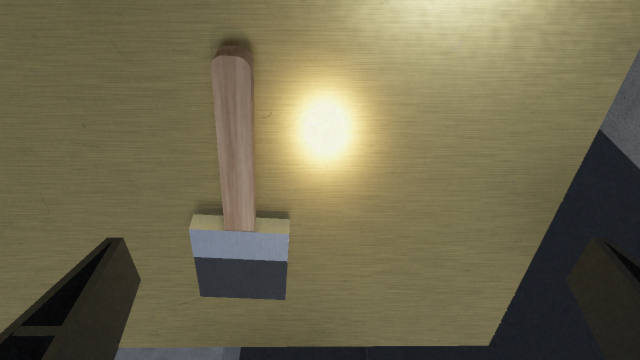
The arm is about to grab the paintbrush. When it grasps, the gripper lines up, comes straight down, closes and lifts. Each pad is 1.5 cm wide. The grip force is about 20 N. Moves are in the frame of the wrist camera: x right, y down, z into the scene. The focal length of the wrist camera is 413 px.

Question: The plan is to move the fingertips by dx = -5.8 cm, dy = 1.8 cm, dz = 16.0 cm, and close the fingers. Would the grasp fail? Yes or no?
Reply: Yes

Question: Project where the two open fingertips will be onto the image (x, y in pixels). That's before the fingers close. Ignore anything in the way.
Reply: (156, 239) and (322, 239)

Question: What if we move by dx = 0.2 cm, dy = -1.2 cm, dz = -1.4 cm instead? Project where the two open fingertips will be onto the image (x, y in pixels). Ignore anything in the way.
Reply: (108, 210) and (629, 210)
